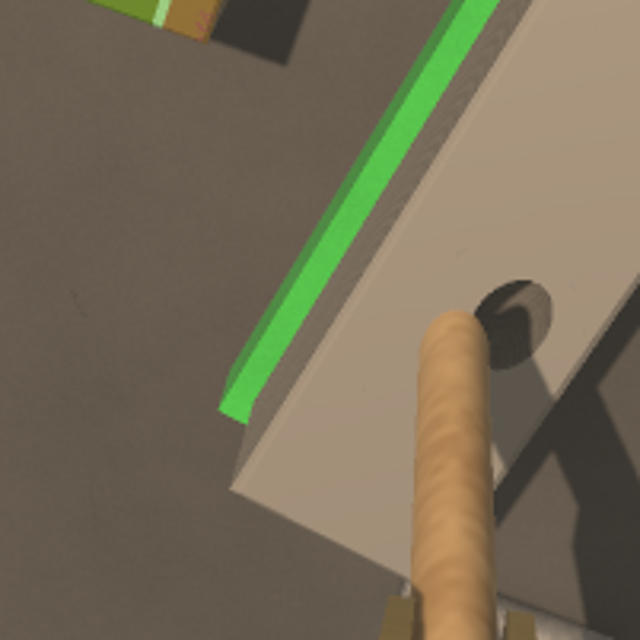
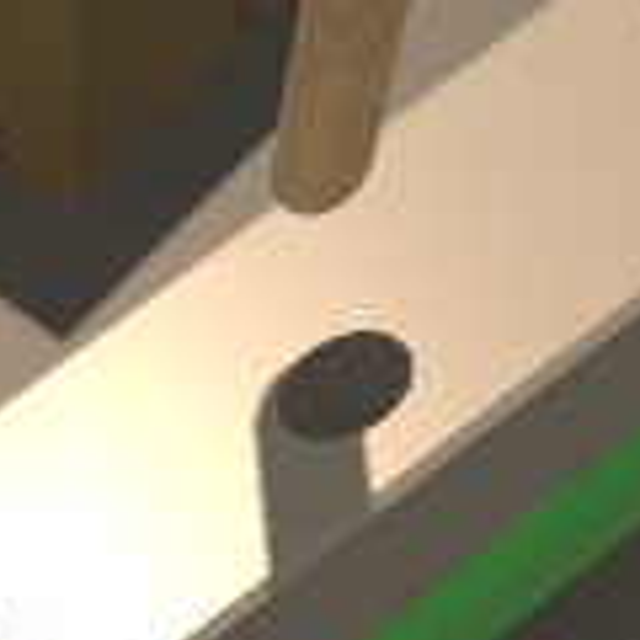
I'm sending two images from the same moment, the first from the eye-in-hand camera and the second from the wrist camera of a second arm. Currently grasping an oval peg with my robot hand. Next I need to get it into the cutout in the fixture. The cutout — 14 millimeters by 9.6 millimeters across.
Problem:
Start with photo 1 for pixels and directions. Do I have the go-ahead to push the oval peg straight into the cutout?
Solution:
Not yet. Swing the oval peg's rear end 2 degrees to the left, pivoting on its leading end. Roll it 23 degrees clockwise, as seen from its rear end. Shift the oval peg 6.5 mm to the right and 6.5 mm further from the camera. Then guide it straight in.
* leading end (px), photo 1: [453, 356]
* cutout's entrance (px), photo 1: [509, 325]
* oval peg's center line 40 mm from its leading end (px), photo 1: [453, 580]
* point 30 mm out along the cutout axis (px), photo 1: [506, 458]
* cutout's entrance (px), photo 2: [345, 385]
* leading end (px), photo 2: [323, 157]
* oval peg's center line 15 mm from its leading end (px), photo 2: [348, 37]
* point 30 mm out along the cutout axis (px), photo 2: [387, 156]
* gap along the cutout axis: 19.7 mm
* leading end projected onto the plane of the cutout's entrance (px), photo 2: [299, 306]
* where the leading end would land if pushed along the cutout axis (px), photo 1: [459, 277]
